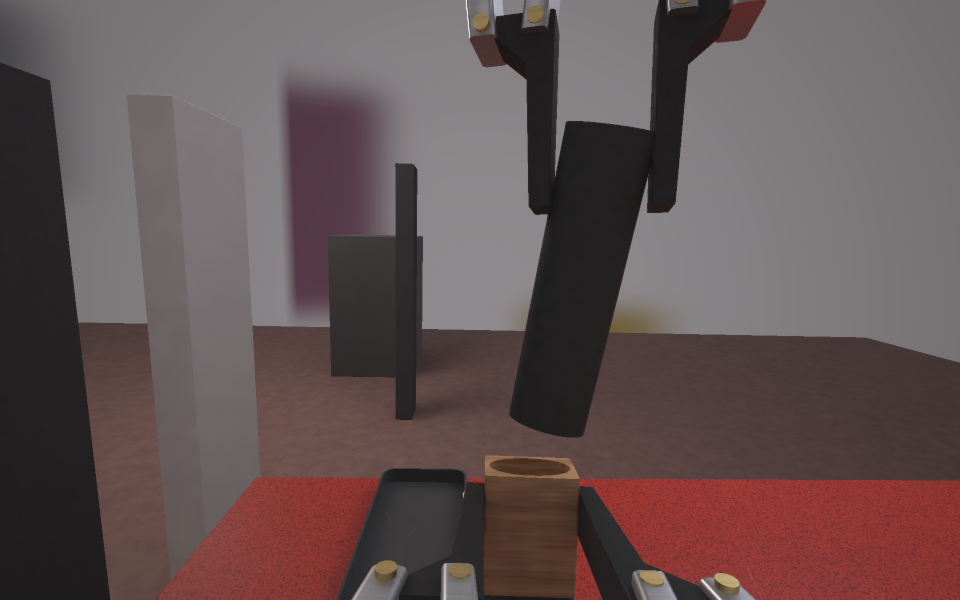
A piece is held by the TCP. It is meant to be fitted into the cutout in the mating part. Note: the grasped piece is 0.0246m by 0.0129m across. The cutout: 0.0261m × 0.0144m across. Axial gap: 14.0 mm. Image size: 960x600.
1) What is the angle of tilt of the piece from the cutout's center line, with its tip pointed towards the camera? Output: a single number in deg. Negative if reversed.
-13
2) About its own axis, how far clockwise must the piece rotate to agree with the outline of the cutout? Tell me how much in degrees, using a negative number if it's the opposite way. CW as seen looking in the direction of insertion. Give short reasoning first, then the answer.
Across its tip, its midline runs from (509, 412) to (583, 433)
Matched to the cutout, that would run from (508, 416) to (582, 428)
So it's rolled about 14° clockwise
Answer: -14
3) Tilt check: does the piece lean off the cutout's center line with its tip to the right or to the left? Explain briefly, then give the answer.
Tip at (545, 422)
50 mm back along its center line: (579, 272)
If it were straight, that would be at (551, 267)
The difference has a component of 26.5 px to the right
At about 3.32 px/mm, that's 26.5 / 3.32 = 8.0 mm
Its tail end leans asin(8.0 / 50) = 9° that way, so its tip points to the left
Answer: Left
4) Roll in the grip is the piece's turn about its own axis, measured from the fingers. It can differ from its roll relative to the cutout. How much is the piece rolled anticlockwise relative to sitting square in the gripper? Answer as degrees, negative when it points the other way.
-1
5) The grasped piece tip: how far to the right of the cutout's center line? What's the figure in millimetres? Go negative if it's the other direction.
4.6
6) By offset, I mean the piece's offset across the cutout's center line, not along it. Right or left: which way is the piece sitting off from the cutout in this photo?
right
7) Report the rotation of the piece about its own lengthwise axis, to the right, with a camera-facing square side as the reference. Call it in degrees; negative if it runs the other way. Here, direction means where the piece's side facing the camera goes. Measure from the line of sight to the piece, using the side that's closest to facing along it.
-2
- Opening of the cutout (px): (529, 466)
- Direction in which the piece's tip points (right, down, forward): [-0.16, 0.95, 0.26]
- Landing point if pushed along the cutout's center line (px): (544, 465)
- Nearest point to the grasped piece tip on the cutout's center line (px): (531, 423)
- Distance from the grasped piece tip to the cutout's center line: 4.9 mm
